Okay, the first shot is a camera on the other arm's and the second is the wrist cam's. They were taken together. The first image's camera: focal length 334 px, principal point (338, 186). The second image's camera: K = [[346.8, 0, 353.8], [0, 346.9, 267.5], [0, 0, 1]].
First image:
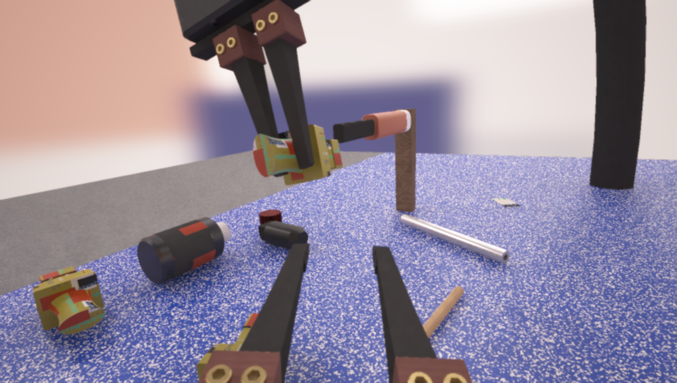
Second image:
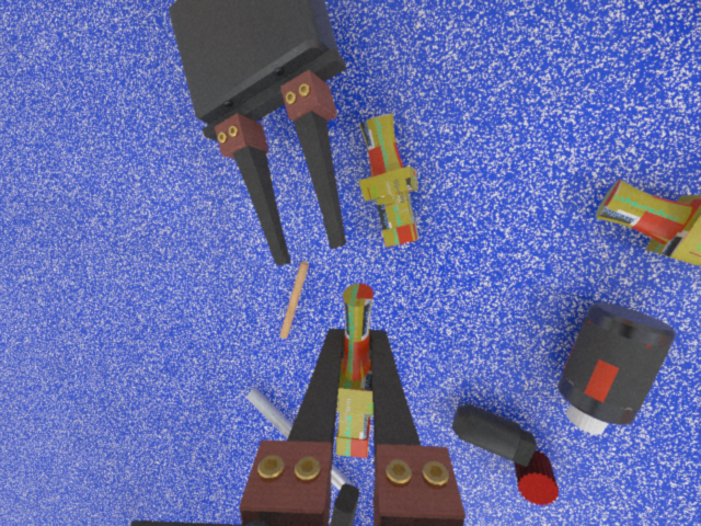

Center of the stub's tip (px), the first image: (338, 133)
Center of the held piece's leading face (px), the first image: (331, 155)
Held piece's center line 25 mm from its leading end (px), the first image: (313, 155)
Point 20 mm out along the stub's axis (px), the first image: (323, 136)
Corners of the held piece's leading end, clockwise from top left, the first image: (319, 144), (337, 139), (343, 167), (324, 171)
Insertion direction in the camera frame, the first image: [0.50, -0.23, 0.83]
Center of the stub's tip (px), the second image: (347, 497)
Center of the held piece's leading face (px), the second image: (354, 439)
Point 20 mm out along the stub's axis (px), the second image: (354, 459)
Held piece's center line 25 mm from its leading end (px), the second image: (355, 395)
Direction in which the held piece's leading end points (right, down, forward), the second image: [-0.02, 0.93, 0.36]
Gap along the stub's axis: 18.4 mm
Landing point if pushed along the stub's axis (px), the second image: (347, 471)
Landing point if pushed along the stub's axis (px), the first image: (344, 151)
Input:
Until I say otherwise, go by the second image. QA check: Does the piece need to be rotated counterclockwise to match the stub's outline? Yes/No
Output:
No
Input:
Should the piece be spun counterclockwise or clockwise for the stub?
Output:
Clockwise
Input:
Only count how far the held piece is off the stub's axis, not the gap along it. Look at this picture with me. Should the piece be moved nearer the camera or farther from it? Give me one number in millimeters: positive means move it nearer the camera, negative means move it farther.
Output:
+13.4 mm
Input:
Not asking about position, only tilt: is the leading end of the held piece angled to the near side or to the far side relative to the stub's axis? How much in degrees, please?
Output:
8 degrees to the far side
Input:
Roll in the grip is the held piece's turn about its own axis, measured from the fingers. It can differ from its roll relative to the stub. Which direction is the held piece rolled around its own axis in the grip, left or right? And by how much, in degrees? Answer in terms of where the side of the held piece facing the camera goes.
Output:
5 degrees left
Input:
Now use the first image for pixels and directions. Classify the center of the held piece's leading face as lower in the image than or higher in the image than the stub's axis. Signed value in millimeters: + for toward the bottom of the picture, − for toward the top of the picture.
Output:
13.5
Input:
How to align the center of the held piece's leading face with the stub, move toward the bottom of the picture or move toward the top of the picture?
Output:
Up
